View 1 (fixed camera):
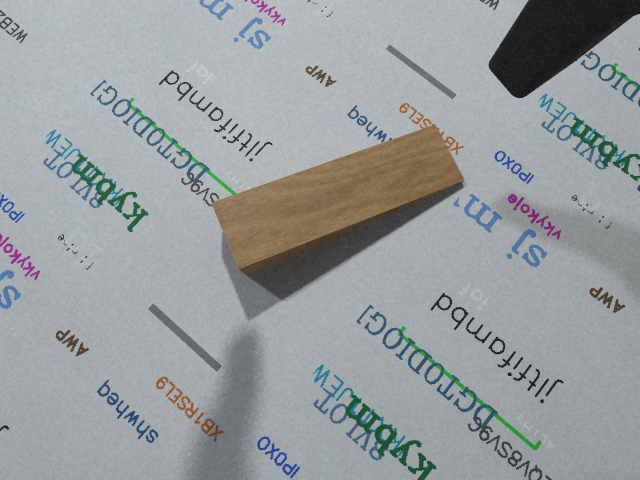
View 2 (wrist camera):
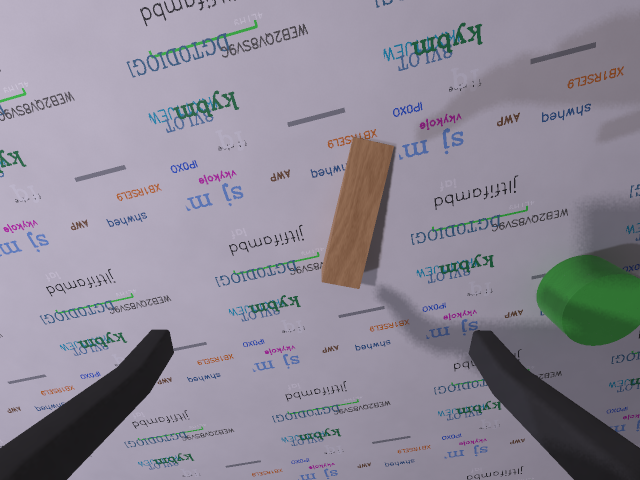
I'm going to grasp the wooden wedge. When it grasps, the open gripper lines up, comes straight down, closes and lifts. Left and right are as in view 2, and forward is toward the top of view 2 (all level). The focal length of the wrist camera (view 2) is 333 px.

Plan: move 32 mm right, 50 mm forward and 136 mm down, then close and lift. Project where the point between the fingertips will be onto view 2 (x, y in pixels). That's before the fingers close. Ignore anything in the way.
(369, 141)

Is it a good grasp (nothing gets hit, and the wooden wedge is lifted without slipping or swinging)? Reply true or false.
false

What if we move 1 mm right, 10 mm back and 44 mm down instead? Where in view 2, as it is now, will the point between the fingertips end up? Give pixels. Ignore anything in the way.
(324, 296)

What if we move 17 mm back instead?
(321, 381)

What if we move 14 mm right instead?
(362, 342)

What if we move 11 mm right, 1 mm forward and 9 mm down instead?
(353, 324)

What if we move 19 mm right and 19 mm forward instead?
(383, 294)

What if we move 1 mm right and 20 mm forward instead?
(325, 290)

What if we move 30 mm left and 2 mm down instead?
(231, 338)

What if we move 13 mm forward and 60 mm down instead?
(321, 239)
